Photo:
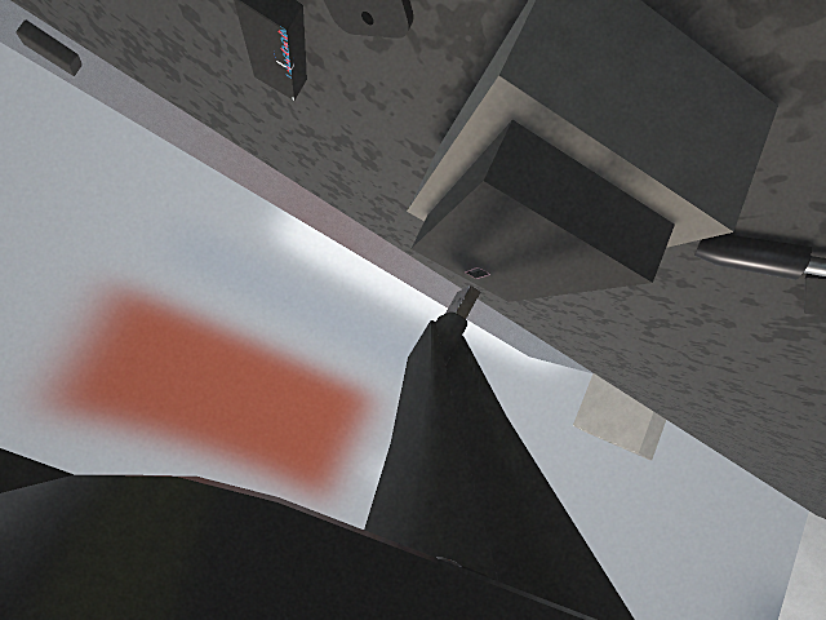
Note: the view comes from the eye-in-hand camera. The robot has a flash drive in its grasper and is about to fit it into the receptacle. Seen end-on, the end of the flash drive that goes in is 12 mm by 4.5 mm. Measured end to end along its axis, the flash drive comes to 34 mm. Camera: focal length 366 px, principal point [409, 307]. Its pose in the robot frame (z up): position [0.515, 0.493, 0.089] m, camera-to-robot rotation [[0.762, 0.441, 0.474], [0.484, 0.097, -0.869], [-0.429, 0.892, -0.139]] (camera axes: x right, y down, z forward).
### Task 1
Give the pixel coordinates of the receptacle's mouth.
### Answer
[477, 273]
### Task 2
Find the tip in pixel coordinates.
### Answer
[468, 291]
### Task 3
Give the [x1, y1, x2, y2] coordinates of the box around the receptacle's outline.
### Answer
[465, 267, 489, 278]
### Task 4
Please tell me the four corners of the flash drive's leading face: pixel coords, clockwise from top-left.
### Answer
[457, 291], [471, 284], [481, 292], [466, 298]
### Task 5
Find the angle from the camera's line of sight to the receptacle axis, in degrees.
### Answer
73
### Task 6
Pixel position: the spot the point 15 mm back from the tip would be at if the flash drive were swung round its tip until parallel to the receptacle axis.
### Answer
[451, 329]
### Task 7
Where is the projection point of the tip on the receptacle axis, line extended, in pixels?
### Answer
[468, 291]
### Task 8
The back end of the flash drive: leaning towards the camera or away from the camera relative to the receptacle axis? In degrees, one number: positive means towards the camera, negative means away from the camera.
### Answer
9
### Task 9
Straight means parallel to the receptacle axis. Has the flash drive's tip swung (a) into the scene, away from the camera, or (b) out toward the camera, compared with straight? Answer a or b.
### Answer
a
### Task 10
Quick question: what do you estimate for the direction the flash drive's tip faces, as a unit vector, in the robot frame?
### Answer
[0.15, -0.08, -0.99]
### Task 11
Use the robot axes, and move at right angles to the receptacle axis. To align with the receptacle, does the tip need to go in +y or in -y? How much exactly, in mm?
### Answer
0.0 mm
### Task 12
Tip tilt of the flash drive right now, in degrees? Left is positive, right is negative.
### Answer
-4°
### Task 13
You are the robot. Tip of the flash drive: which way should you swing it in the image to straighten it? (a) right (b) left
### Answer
b
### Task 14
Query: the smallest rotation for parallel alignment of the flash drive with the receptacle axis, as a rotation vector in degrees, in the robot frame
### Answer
[4, 9, 0]
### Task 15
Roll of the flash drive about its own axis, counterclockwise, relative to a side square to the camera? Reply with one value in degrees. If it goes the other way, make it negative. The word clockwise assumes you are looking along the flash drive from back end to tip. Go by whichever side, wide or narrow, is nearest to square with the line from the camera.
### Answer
-16
